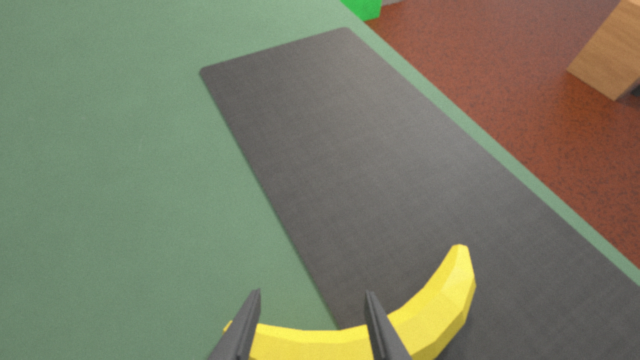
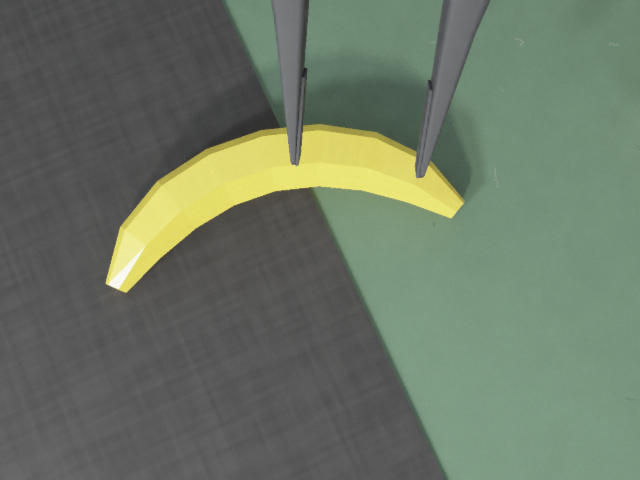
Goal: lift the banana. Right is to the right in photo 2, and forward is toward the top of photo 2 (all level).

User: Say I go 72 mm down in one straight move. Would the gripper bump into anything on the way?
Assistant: Yes.
